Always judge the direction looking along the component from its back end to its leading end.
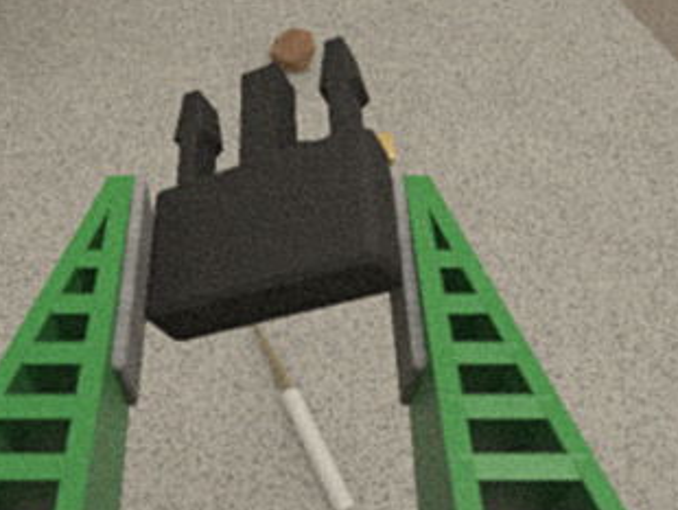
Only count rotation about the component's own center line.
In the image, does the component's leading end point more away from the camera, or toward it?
Away
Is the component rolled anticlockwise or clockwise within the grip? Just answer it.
Anticlockwise
